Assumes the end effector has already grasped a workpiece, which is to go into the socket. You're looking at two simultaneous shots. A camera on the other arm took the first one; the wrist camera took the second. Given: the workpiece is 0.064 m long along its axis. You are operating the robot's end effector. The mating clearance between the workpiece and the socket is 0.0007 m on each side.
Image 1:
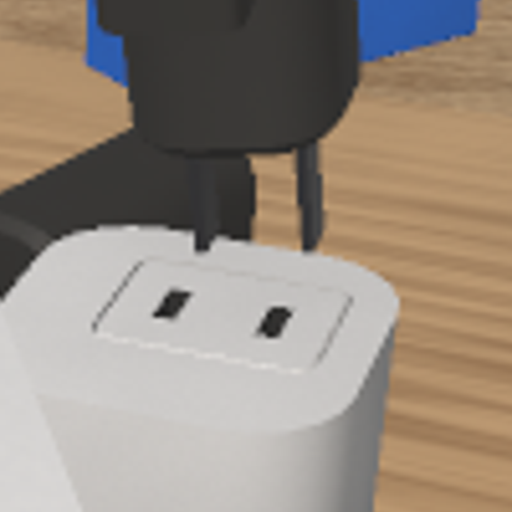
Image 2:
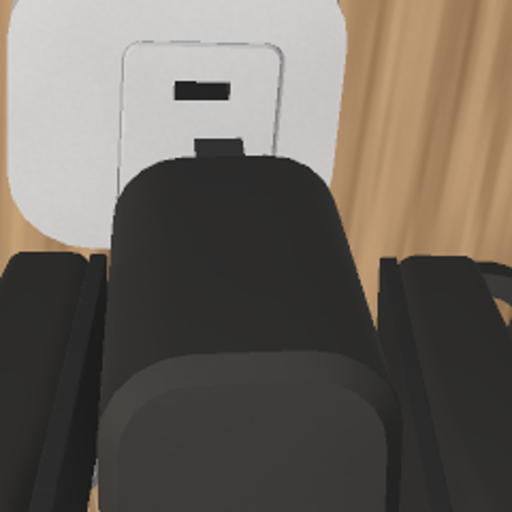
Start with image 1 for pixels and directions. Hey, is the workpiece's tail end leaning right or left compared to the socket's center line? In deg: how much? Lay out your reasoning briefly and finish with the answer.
Tip at (260, 243)
20 mm back along its center line: (246, 86)
If it were straight, that would be at (273, 85)
The difference has a component of 27.4 px left
At about 8.9 px/mm, that's 27.4 / 8.9 = 3.1 mm
Its tail end leans asin(3.1 / 20) = 9° that way, so its tip points right
Answer: left, 9°

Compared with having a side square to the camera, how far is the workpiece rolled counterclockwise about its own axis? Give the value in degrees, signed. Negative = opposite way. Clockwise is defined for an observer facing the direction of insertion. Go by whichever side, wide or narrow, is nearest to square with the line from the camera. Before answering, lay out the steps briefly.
Across its tip, its midline runs from (201, 243) to (320, 243)
Square to the camera, that would run from (200, 250) to (321, 236)
So it's rolled about 14° clockwise
Answer: -14

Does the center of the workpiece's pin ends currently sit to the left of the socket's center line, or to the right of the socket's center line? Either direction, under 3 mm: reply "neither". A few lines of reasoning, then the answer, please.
Tip at (260, 243), socket at (223, 313)
Gap along the axis ≈ 9.0 mm
Pushed straight in, it lands at (254, 309)
Its miss has a component of 31.4 px right
Scale that way ≈ 8.38 px/mm
Offset = 31.4 / 8.38 = 3.7 mm
Answer: right

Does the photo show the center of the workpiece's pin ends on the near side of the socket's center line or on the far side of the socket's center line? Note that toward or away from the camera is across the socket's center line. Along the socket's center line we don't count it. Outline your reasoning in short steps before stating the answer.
Image 1: tip at (260, 243), socket at (223, 313)
Image 2: tip at (218, 187), socket at (199, 131)
Let g be the gap along the axis, d the offset away from image 1's camera, and s the offset to the right in image 1
s ≈ 3.7 mm
In image 1 it looks 8.5 mm out along the axis: 0.88 g + 0.47 d = 8.5
In image 2 it looks 1.6 mm across the axis (right is positive): 1.0 d + 0.07 s = 1.6
Solving: g = 8.9 mm, d = 1.3 mm
Answer: far side
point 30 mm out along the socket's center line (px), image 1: (240, 80)
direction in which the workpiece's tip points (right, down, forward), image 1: [0.19, 0.83, 0.52]
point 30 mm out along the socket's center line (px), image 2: (215, 258)
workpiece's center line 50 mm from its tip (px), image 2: (242, 395)
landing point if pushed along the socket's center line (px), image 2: (213, 152)
